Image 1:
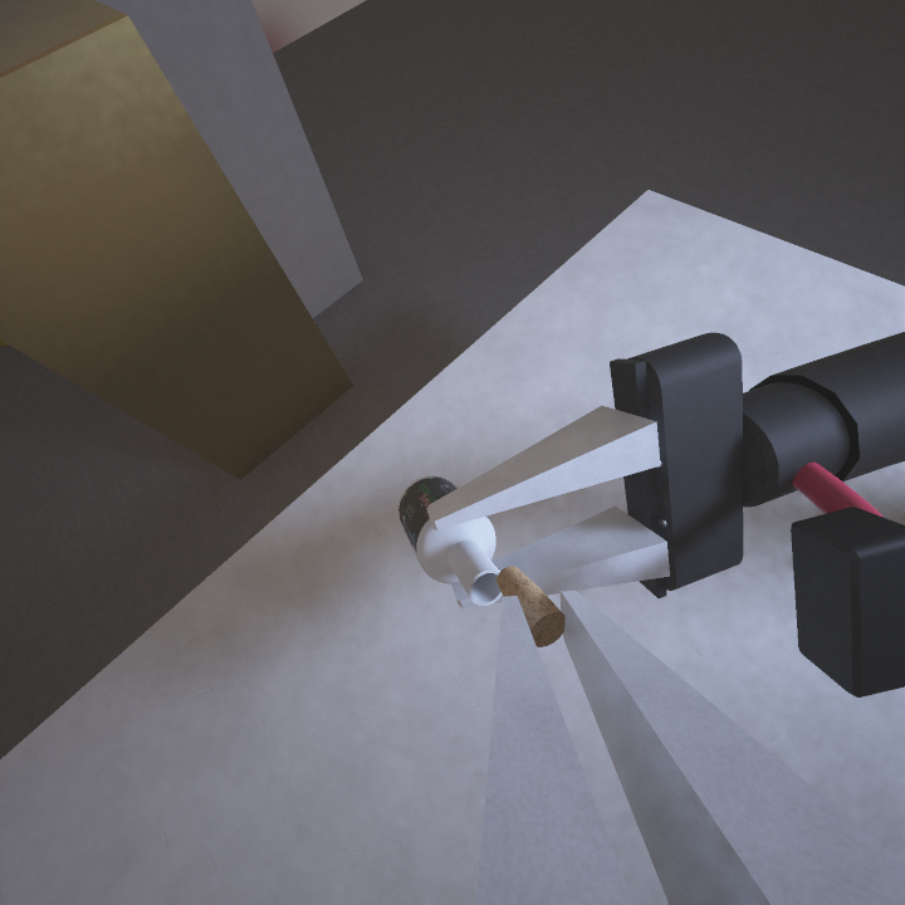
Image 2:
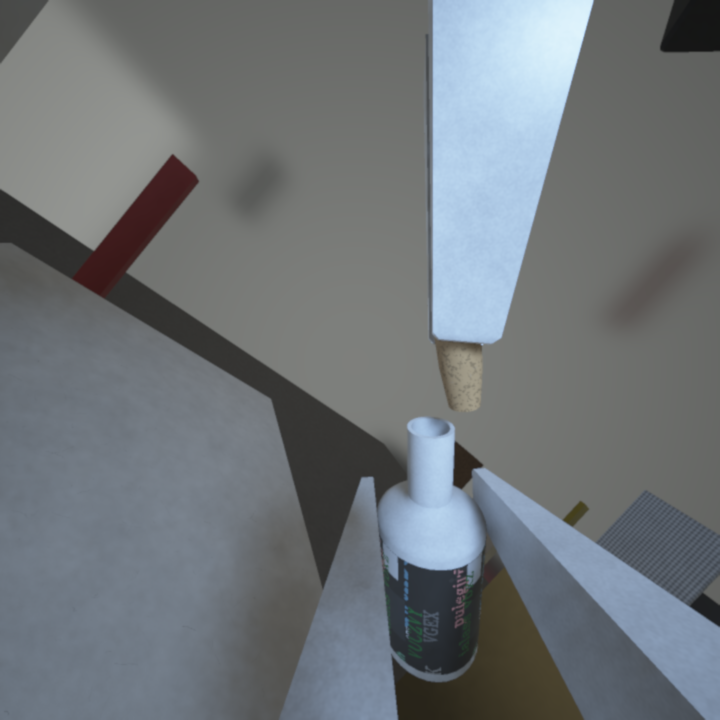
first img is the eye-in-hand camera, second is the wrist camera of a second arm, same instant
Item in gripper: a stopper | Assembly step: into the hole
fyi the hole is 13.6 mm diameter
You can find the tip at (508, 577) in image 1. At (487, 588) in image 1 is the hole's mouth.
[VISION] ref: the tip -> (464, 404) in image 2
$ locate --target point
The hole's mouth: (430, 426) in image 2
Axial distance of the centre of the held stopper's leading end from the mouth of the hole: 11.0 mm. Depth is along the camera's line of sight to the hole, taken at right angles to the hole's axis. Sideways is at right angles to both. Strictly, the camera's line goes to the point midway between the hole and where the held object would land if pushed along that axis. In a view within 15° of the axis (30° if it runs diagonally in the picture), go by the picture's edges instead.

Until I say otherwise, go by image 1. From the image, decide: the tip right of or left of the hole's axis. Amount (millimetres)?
Right, 9.2 mm

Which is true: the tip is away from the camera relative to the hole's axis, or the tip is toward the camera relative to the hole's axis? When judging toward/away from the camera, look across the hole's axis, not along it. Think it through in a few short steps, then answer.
Image 1: tip at (508, 577), hole at (487, 588)
Image 2: tip at (464, 404), hole at (430, 426)
Let g be the gap along the axis, d the offset away from image 1's camera, and s the offset to the right in image 1
s ≈ 9.2 mm
In image 1 it looks 1.5 mm out along the axis: 0.64 g + 0.77 d - 0.03 s = 1.5
In image 2 it looks 7.8 mm out along the axis: 0.89 g - 0.25 d - 0.39 s = 7.8
Solving: g = 10.9 mm, d = -6.8 mm
So: Toward

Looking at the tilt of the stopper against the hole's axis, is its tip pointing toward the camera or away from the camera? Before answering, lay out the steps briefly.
Tip at (508, 577)
20 mm back along its center line: (536, 614)
If it were straight, that would be at (534, 608)
The difference has a component of 6.2 px away from the camera
At about 2.3 px/mm, that's 6.2 / 2.3 = 2.7 mm
Its rear end leans asin(2.7 / 20) = 8° that way, so its tip points toward the camera
So: Toward
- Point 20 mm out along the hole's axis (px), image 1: (508, 618)
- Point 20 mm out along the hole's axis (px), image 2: (431, 374)
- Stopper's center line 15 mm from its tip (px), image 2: (459, 361)
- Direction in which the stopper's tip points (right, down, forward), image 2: [0.19, 0.94, 0.28]
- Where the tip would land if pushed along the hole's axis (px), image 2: (462, 434)
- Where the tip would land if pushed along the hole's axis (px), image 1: (496, 563)

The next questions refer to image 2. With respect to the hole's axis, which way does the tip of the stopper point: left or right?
Right
